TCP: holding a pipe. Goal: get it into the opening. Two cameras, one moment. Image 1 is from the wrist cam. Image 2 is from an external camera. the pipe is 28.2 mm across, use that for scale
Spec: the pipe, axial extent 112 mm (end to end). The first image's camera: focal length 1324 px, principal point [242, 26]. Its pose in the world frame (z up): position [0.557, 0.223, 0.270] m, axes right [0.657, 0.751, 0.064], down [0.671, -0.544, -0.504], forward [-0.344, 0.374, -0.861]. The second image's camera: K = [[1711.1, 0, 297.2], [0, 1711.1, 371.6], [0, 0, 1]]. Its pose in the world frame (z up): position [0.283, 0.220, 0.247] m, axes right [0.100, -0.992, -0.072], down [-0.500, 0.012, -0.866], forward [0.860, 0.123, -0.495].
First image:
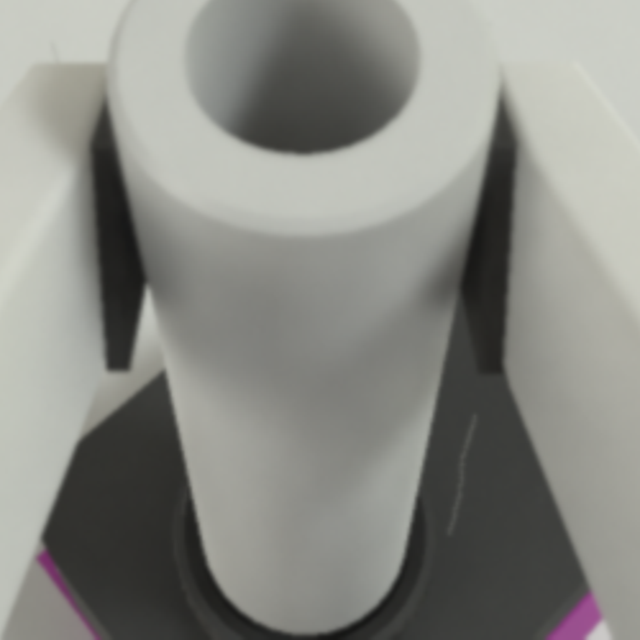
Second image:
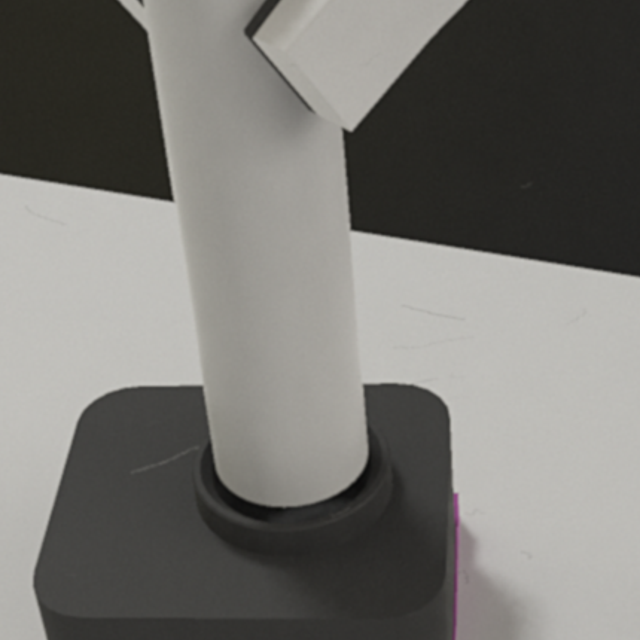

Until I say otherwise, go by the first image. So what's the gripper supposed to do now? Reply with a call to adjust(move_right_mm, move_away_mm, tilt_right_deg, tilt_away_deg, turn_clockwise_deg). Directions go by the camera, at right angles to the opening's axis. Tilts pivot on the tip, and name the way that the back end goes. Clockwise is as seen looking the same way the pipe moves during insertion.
adjust(0.1, 0.3, 0, 0, 0)
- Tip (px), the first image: [303, 524]
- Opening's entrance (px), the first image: [304, 526]
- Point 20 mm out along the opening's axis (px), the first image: [304, 478]
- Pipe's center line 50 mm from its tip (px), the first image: [303, 386]
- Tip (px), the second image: [291, 453]
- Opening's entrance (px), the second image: [290, 460]
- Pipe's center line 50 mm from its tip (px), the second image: [264, 228]
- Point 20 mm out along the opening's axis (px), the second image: [280, 375]
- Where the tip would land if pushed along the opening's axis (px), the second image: [292, 459]
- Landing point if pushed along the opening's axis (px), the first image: [303, 527]

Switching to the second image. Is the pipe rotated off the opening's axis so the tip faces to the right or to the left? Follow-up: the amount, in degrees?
0°
